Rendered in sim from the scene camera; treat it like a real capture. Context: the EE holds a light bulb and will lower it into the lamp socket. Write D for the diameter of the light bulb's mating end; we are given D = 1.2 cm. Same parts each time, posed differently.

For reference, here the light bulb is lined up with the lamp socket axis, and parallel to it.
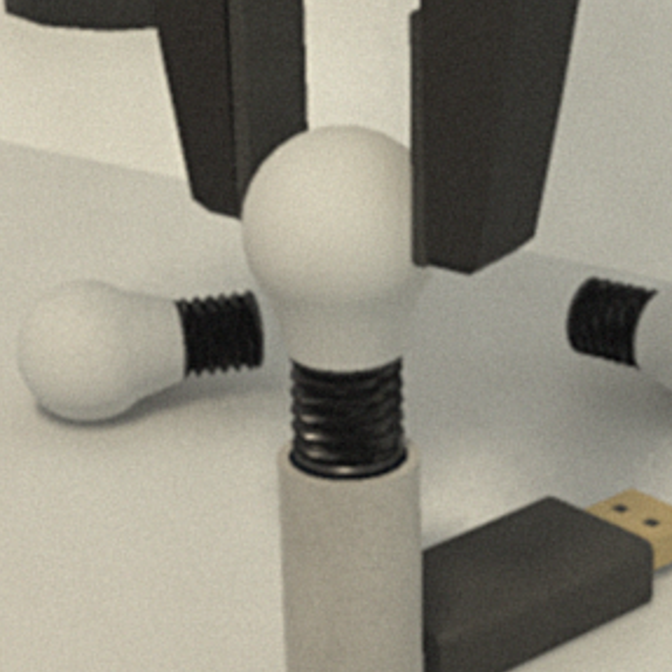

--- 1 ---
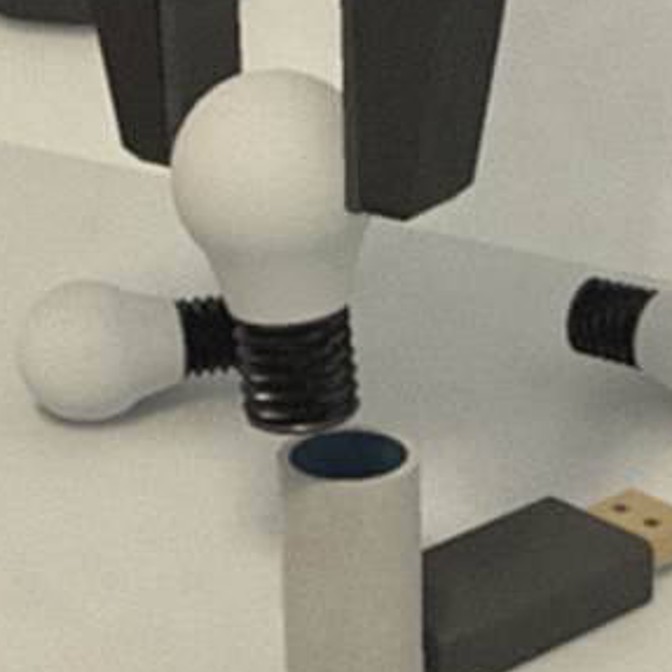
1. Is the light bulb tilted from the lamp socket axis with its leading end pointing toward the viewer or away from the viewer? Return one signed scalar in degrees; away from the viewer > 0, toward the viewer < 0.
-1
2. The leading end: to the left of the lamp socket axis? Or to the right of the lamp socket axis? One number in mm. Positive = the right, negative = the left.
-4.6
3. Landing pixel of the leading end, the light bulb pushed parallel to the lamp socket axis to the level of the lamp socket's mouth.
[304, 481]
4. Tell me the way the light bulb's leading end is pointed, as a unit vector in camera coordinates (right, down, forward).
[0.10, 0.89, 0.44]

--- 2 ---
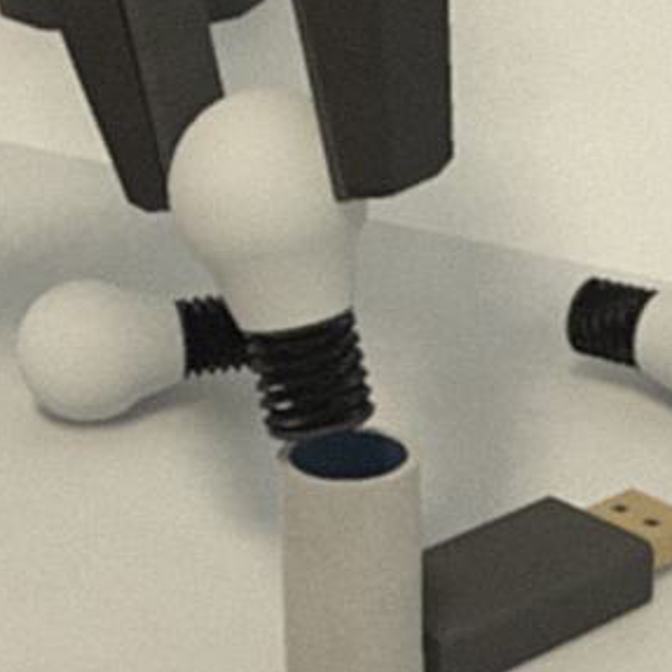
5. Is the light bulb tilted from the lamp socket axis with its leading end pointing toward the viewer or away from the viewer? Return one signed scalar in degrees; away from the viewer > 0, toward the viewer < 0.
-9
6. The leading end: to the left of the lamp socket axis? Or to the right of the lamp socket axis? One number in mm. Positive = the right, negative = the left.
-2.7
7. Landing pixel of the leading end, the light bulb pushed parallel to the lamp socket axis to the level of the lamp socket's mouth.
[322, 456]
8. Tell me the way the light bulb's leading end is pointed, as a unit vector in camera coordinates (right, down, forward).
[0.21, 0.93, 0.31]

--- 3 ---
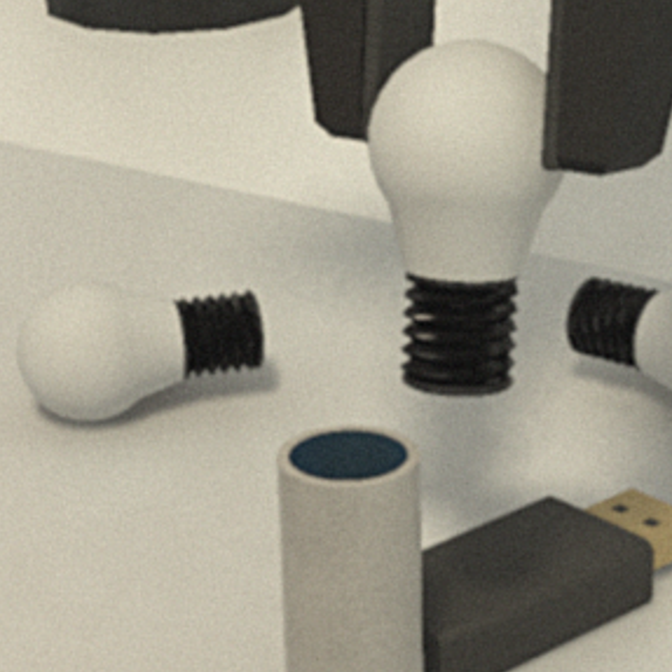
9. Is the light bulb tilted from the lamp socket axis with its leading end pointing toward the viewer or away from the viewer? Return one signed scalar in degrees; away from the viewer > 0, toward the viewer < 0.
-9
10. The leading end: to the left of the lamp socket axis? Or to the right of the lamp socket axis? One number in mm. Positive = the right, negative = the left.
11.3
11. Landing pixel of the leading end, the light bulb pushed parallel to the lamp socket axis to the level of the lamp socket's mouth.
[456, 448]
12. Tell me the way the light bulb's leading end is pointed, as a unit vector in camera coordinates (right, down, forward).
[-0.03, 0.95, 0.31]

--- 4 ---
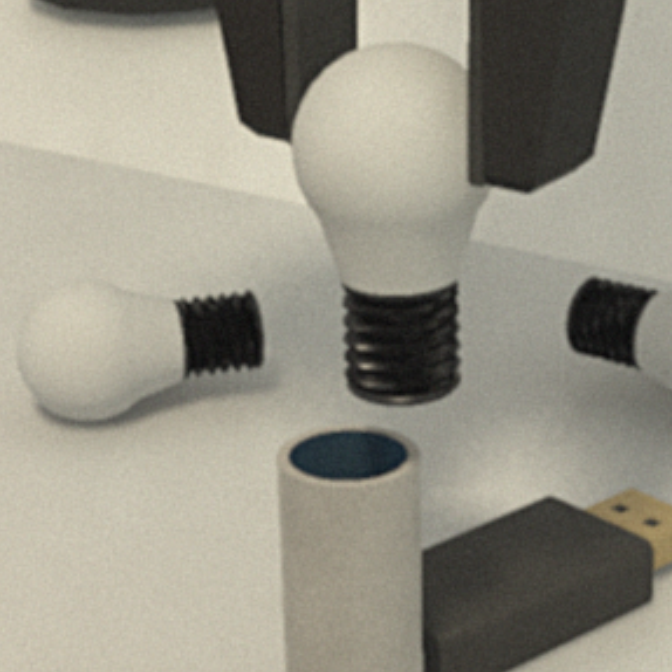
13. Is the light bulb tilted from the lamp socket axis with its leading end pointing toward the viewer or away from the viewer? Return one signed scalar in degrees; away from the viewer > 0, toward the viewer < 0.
-1
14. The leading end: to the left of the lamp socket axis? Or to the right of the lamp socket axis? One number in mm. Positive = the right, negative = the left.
5.8
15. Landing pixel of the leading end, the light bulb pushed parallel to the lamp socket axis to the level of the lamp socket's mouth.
[404, 464]
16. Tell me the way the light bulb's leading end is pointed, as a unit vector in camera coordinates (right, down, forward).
[0.04, 0.90, 0.44]

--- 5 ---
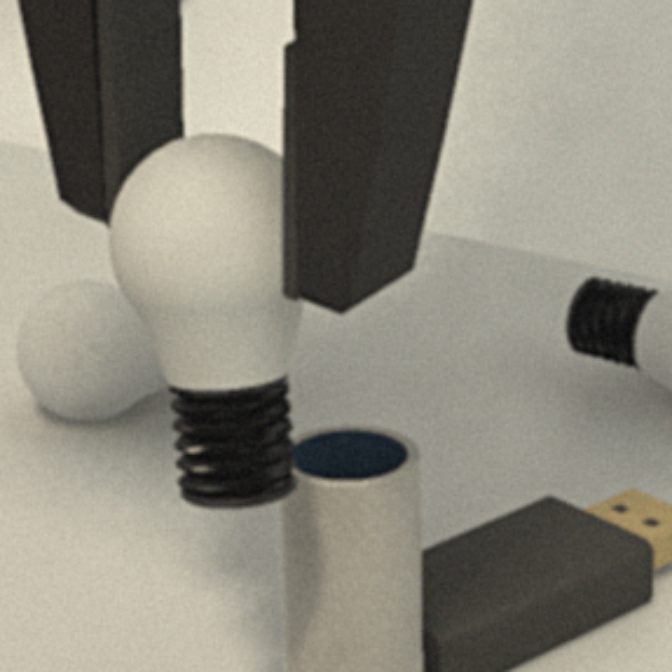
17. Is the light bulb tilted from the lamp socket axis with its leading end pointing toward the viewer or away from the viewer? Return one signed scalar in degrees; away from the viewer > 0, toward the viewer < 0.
-9
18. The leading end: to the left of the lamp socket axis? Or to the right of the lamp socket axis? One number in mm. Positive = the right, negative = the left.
-11.2
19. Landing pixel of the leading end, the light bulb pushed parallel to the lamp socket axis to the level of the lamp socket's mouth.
[240, 525]
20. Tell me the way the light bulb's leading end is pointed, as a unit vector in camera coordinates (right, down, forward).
[0.07, 0.95, 0.31]

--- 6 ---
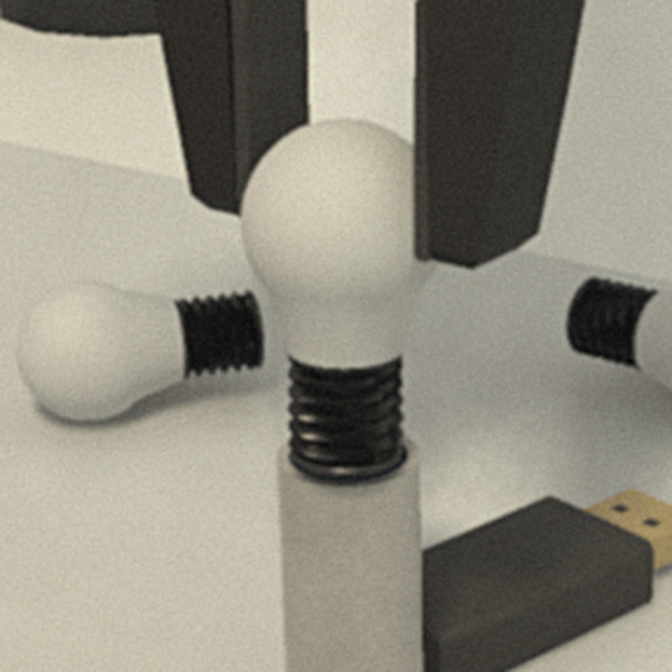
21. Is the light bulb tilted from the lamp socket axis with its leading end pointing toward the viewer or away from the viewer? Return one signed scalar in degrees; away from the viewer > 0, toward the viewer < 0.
-2
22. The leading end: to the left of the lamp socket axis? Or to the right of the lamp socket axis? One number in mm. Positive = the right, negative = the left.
-0.2
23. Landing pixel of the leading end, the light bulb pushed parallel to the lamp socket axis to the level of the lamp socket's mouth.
[346, 471]
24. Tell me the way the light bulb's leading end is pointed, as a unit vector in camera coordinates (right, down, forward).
[0.01, 0.90, 0.43]

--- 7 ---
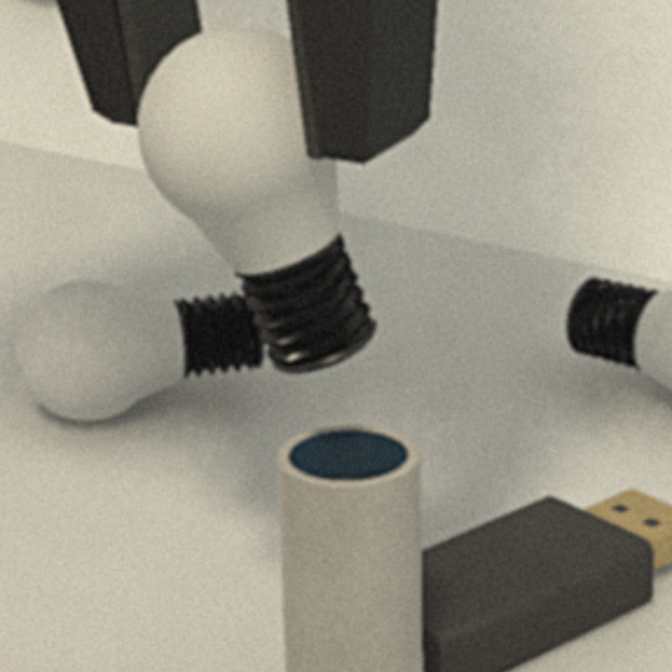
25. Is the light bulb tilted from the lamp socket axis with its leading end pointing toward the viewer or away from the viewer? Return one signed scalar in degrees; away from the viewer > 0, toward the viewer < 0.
0
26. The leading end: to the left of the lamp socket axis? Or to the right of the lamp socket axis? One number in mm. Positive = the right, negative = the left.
-2.1
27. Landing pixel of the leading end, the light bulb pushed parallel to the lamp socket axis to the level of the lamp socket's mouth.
[327, 439]
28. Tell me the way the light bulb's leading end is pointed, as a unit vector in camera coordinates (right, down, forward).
[0.34, 0.84, 0.43]
